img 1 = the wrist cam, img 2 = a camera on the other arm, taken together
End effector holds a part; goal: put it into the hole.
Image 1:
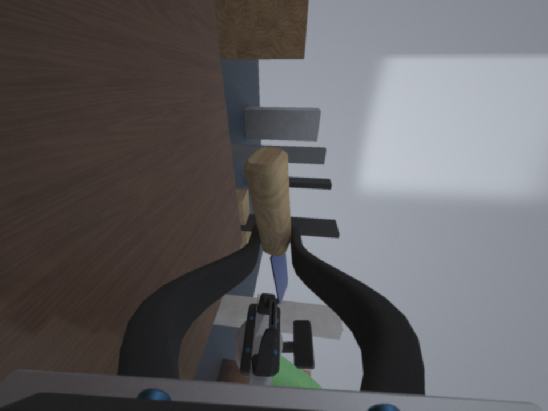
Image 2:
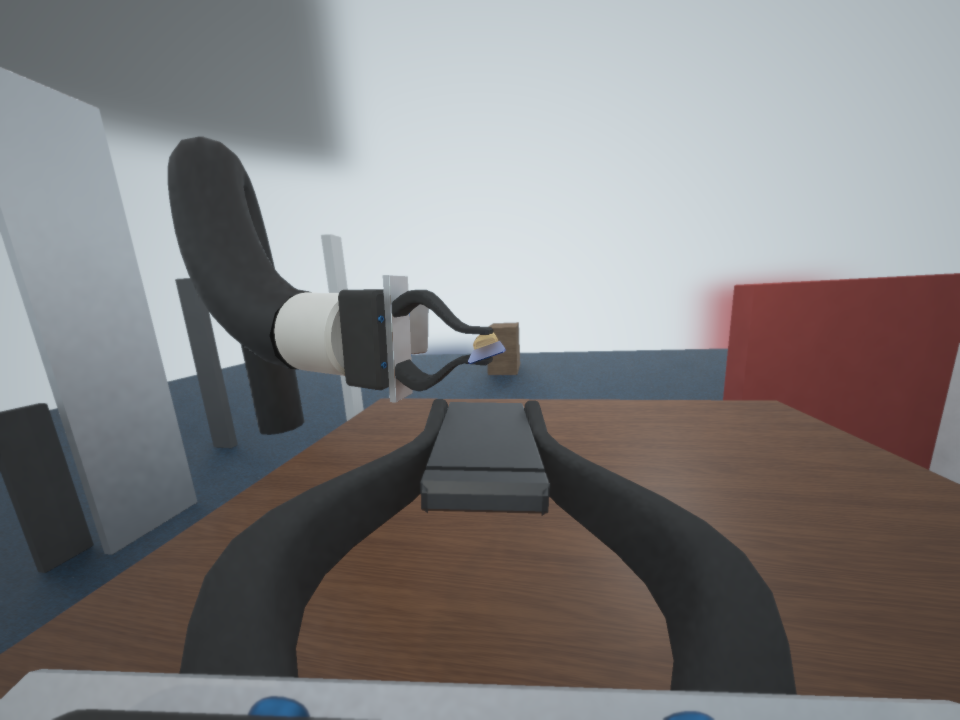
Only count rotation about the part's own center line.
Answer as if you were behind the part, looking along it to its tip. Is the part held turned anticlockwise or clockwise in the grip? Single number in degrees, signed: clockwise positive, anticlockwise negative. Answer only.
20
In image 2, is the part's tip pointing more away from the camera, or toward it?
toward
